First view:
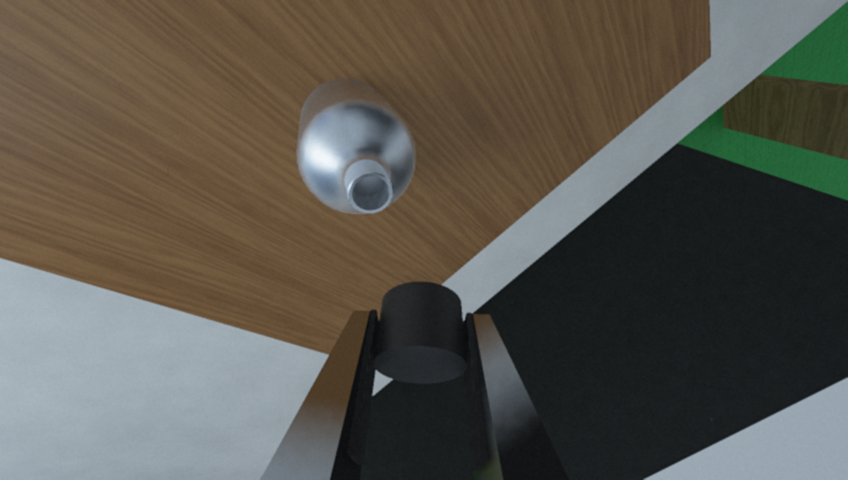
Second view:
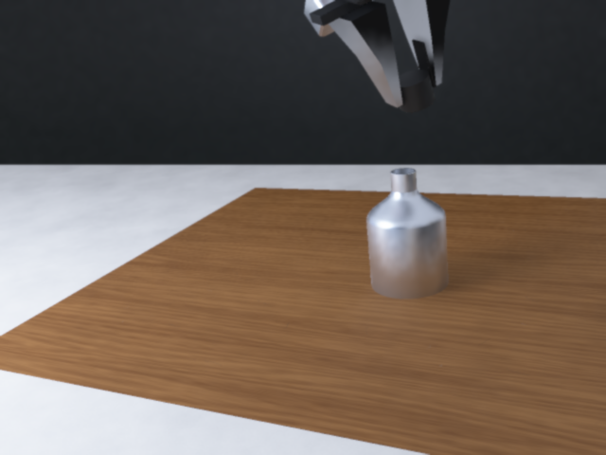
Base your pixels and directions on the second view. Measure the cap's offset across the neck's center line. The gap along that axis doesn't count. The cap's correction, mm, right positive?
-12 mm
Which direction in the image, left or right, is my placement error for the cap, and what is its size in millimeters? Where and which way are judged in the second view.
Right, 12 mm
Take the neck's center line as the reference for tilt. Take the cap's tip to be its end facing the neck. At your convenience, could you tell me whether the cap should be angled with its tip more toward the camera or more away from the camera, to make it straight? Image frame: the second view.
Toward
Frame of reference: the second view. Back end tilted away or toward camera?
toward
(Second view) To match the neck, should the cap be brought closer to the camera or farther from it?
Farther
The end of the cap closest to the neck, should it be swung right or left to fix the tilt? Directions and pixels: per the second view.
It should be swung left.
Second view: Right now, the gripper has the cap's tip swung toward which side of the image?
Right
